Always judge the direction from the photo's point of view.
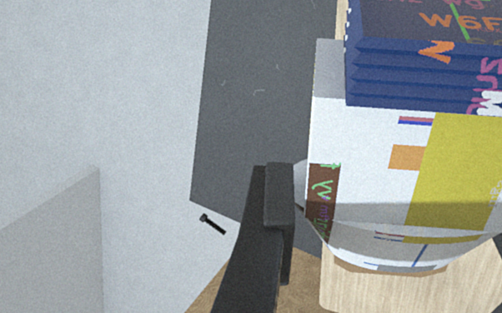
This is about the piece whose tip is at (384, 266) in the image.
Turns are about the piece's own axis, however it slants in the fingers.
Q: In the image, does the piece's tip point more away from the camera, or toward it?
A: Away

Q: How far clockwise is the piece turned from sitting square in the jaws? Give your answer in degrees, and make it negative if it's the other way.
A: 5

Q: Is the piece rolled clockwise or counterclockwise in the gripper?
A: Clockwise
